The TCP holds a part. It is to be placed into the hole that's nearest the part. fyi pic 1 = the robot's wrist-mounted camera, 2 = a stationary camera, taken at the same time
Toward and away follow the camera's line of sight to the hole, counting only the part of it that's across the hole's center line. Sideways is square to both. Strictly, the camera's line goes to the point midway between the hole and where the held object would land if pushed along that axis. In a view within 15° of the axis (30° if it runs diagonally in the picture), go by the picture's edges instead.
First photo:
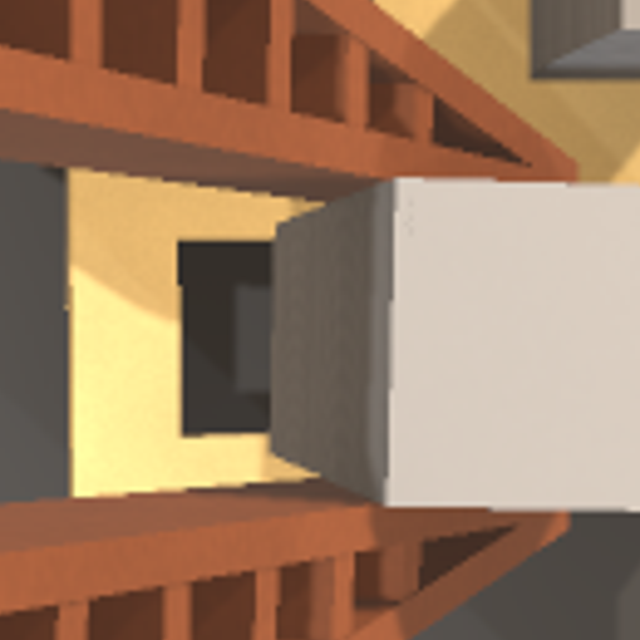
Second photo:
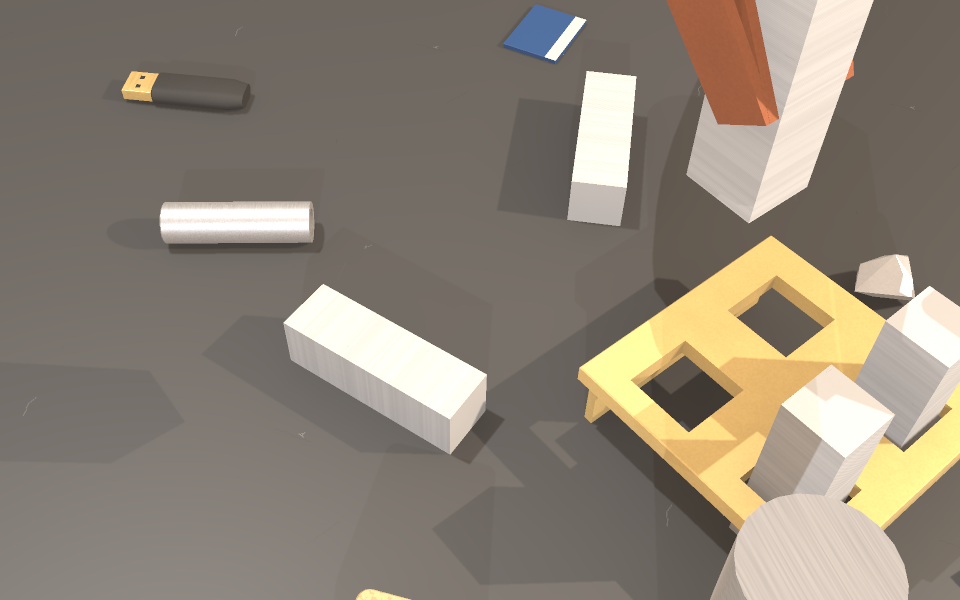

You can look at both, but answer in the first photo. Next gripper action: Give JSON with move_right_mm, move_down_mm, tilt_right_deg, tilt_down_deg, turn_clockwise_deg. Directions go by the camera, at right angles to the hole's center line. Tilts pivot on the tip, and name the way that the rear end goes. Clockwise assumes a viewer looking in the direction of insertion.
{"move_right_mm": 0.0, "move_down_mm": -0.2, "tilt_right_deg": 0, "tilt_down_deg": 0, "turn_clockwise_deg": -2}
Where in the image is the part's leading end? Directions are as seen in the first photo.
(385, 342)
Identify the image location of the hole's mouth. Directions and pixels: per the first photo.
(276, 338)
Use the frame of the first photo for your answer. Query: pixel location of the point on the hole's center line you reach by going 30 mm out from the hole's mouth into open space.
(310, 338)
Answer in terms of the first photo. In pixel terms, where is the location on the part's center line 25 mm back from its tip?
(439, 343)
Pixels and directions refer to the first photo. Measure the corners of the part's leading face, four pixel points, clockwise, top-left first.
(274, 224), (500, 231), (494, 458), (268, 454)
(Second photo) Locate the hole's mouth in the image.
(686, 384)
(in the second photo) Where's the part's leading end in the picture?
(746, 180)
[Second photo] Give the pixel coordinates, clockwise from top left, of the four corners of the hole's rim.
(630, 379), (685, 340), (743, 390), (688, 432)
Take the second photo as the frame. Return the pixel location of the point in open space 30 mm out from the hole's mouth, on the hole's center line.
(706, 317)
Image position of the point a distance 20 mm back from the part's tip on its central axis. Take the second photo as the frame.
(767, 110)
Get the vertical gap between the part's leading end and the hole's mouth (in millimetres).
78.6 mm
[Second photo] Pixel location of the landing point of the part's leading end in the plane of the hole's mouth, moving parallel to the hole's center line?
(686, 385)
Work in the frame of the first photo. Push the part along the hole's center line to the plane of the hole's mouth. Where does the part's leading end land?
(276, 339)
